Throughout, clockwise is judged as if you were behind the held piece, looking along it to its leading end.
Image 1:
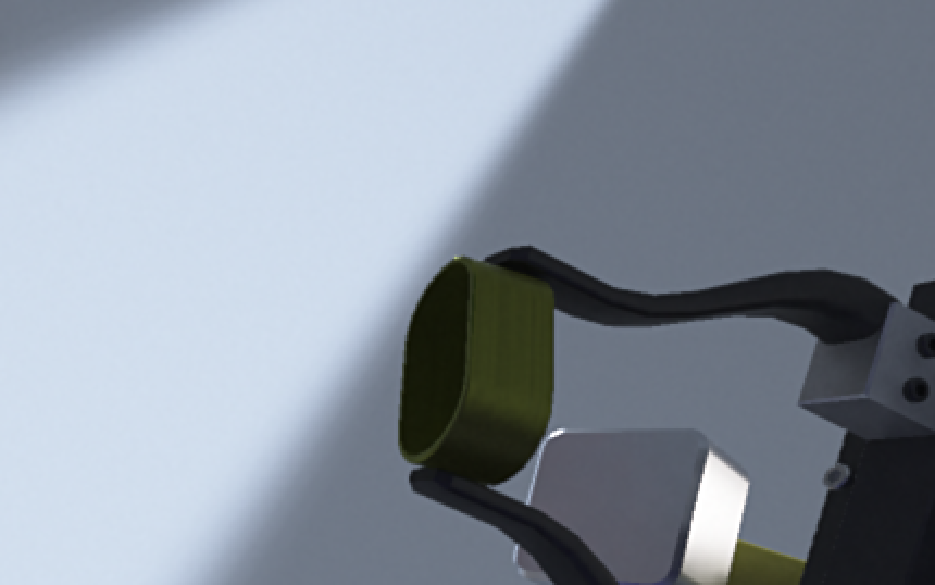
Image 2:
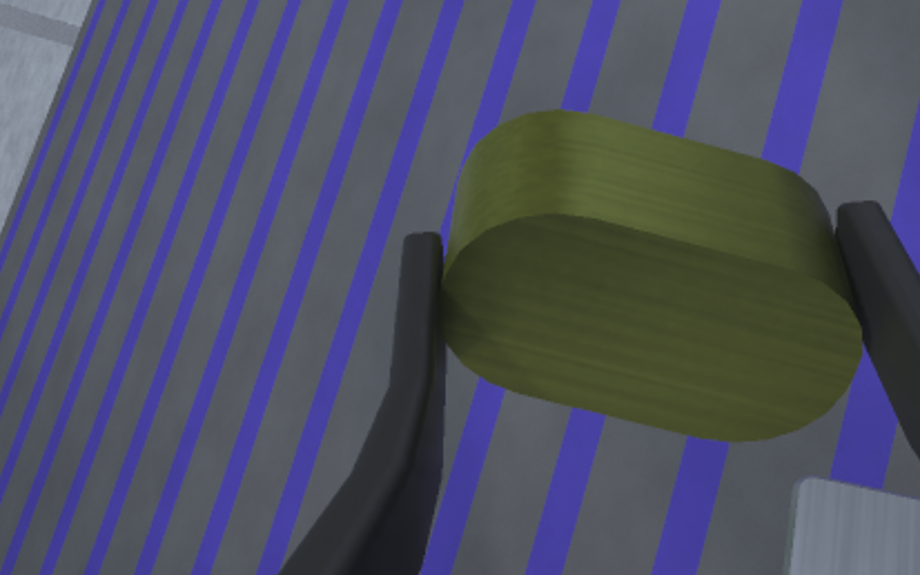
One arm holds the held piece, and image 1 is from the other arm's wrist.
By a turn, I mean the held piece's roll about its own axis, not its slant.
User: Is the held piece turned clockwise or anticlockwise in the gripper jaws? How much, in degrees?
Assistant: 19.1 degrees clockwise
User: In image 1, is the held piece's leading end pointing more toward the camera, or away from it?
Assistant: Toward
